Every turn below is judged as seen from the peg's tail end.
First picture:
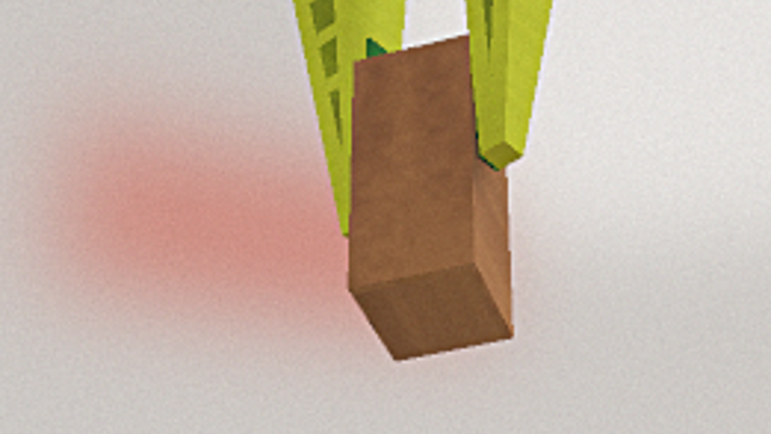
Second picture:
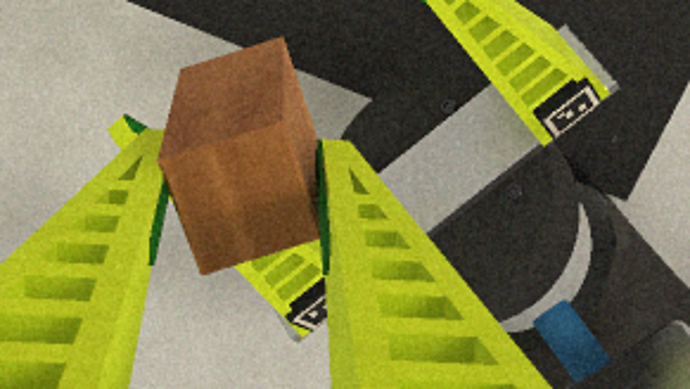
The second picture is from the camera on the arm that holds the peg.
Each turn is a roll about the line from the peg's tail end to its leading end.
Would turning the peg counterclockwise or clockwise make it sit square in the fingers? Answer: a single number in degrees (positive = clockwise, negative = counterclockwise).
22
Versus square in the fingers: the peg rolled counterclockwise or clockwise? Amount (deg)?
22° counterclockwise
